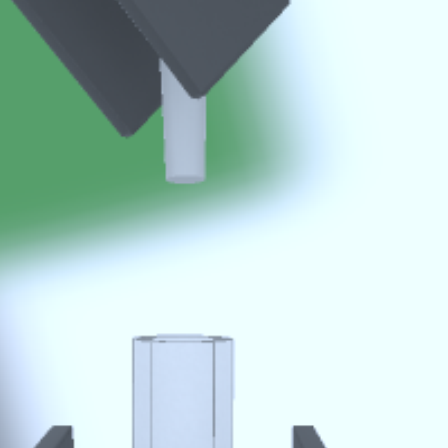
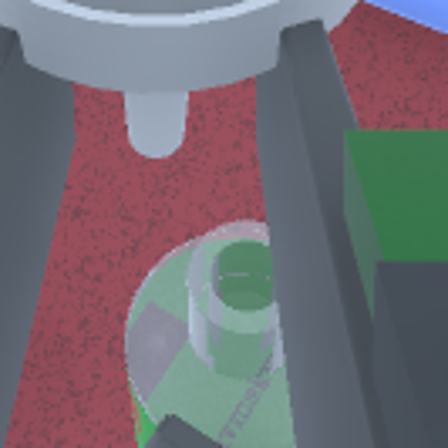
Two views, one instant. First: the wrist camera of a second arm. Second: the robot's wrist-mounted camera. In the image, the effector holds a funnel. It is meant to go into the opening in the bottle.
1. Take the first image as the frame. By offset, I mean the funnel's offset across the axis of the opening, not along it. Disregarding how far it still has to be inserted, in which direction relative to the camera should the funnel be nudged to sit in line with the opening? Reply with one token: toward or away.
toward
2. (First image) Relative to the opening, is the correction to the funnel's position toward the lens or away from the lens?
Toward the lens
